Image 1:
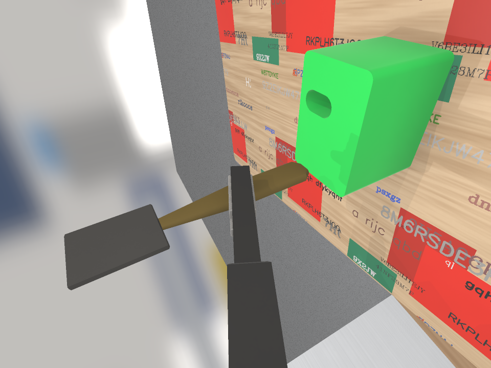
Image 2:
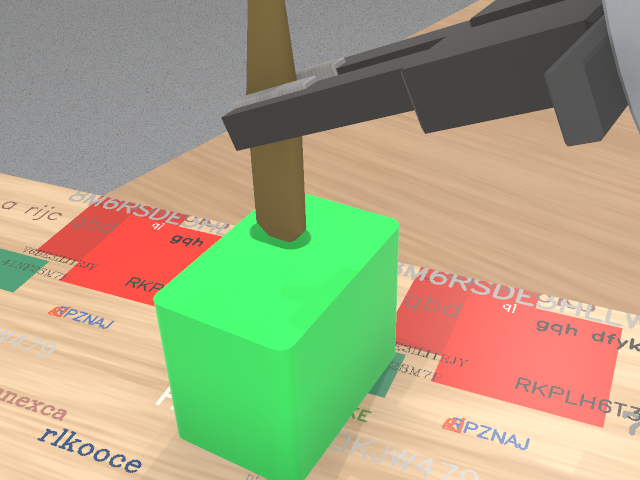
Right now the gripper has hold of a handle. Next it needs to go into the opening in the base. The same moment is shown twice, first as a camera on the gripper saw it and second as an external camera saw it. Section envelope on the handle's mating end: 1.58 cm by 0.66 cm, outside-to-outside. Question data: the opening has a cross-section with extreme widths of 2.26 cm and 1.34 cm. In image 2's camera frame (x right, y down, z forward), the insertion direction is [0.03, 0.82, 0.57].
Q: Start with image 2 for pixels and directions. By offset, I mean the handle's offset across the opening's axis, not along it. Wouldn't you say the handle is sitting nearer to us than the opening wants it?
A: Yes
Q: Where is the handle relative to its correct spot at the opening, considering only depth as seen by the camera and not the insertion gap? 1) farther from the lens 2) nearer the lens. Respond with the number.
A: 2
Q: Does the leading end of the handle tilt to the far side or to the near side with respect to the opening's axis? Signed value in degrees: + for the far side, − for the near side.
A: 0
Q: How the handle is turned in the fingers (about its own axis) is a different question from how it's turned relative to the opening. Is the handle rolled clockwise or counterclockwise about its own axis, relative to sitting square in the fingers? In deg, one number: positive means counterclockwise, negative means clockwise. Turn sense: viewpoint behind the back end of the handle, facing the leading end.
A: 2
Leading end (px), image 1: (303, 169)
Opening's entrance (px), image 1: (318, 103)
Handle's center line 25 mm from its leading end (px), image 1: (266, 183)
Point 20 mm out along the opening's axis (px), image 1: (289, 111)
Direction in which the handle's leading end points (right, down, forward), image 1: [0.87, -0.33, 0.36]
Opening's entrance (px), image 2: (280, 234)
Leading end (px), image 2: (281, 235)
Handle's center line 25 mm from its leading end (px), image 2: (276, 160)
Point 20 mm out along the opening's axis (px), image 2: (276, 183)
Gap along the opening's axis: 2.20 cm
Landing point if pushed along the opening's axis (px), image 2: (285, 294)
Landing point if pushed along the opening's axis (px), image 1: (333, 157)
